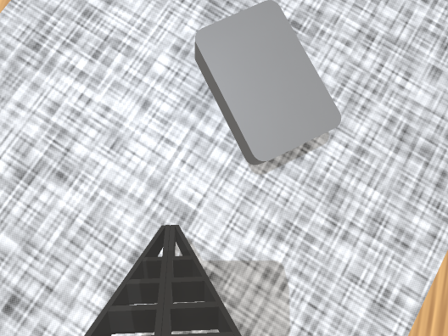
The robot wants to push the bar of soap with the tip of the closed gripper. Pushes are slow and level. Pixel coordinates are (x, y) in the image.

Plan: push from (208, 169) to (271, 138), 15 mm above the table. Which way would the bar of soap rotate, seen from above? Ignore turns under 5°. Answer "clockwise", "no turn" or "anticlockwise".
anticlockwise
